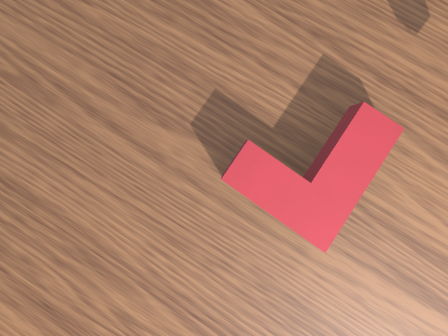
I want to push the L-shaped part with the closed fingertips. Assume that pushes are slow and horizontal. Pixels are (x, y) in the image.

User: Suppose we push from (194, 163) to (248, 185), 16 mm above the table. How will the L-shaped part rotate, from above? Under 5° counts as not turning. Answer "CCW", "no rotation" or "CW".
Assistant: CCW

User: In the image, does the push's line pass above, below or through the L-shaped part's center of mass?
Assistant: Below it

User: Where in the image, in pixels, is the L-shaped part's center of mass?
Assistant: (313, 175)

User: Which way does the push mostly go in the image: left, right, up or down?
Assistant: right
